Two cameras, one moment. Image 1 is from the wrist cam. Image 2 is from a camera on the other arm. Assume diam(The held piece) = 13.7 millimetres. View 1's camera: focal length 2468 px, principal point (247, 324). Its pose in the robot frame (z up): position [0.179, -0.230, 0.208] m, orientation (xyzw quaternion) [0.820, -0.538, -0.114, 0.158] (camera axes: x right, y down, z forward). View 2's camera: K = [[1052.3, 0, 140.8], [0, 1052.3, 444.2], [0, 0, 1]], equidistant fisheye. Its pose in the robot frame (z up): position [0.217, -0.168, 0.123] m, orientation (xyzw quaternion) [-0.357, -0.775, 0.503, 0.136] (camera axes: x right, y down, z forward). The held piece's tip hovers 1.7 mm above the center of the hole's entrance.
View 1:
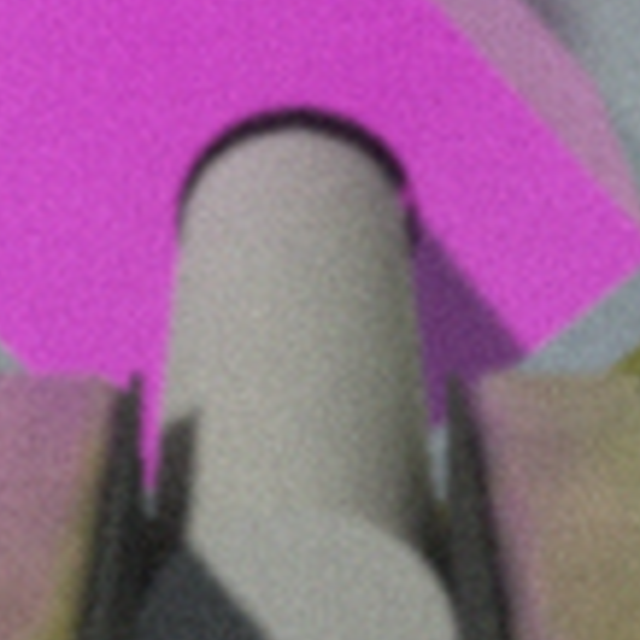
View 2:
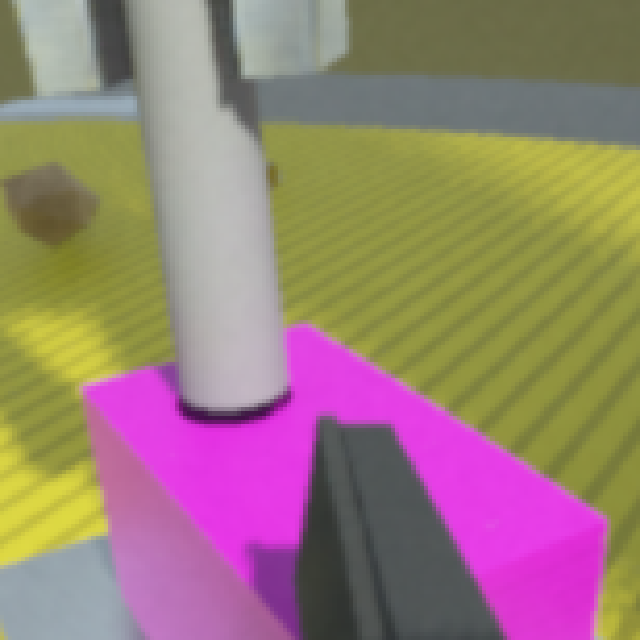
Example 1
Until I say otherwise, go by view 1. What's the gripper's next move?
It's lined up and straight, so push it straight in.
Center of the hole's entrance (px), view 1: (297, 223)
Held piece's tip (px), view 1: (293, 239)
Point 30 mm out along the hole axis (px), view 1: (297, 428)
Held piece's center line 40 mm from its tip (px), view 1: (294, 545)
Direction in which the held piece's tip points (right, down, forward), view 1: [0.02, -0.38, 0.92]
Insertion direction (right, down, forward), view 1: [0.02, -0.38, 0.92]
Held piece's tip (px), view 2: (234, 384)
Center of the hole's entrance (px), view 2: (233, 398)
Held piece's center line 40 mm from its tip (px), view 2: (192, 67)
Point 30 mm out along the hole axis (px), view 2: (203, 166)
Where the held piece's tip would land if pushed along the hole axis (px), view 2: (236, 397)
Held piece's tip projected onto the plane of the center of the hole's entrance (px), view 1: (293, 229)
